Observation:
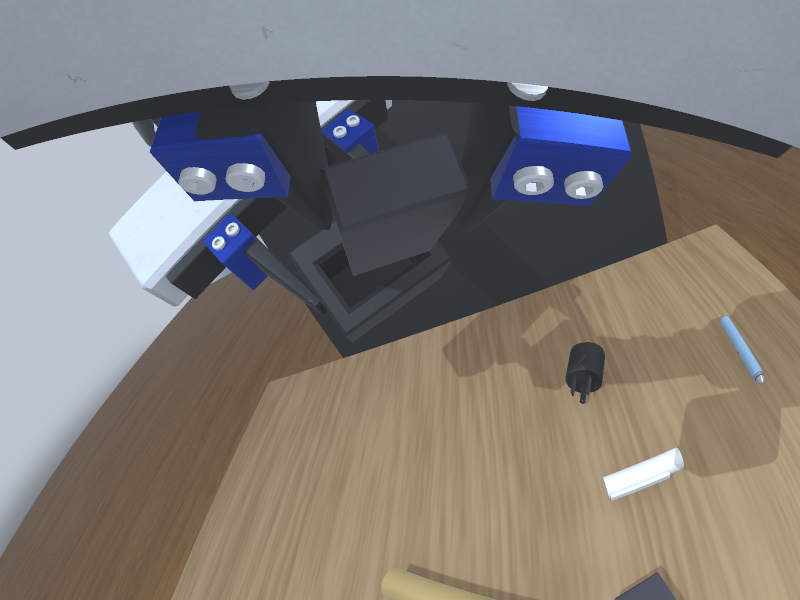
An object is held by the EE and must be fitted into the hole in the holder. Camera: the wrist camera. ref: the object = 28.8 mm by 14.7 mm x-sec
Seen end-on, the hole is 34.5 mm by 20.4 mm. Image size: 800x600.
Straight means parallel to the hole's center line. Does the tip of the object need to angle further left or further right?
Further right

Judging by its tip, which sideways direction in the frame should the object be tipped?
Right

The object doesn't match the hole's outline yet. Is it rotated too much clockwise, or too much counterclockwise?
It's rotated too much clockwise.

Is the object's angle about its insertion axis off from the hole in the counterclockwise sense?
No.

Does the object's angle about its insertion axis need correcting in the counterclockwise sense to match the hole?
Yes.

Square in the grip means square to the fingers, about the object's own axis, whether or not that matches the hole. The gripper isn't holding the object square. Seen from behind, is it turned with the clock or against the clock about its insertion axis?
It's turned against the clock.

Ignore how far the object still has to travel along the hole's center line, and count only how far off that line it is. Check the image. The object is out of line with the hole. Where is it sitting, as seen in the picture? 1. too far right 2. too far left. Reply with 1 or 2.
1

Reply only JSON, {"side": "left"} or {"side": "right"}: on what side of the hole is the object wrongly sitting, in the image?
{"side": "right"}

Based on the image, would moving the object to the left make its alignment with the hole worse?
No

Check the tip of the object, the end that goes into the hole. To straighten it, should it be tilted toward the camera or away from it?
Toward the camera

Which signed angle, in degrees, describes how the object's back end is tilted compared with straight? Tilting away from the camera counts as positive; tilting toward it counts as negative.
-5°

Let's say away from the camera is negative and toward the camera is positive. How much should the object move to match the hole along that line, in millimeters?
+3.4 mm

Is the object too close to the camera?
No.
